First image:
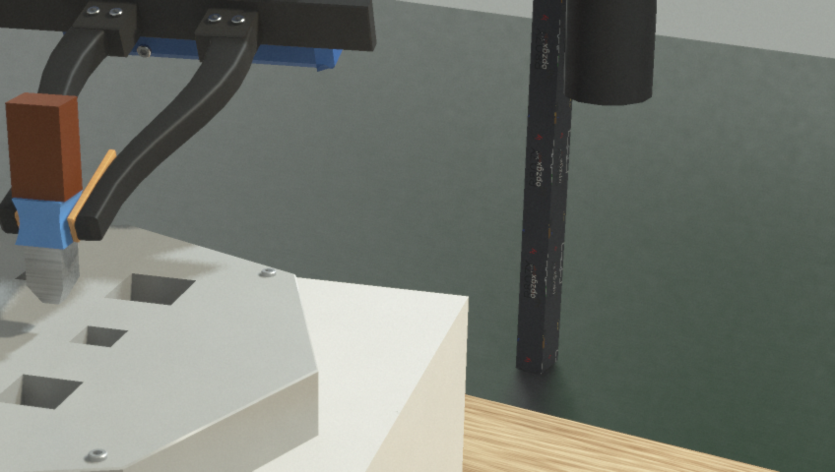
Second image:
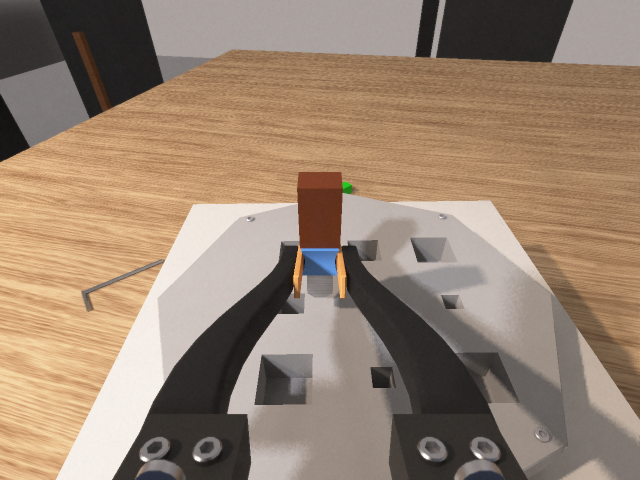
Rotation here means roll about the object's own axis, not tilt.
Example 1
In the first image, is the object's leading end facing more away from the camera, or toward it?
Away
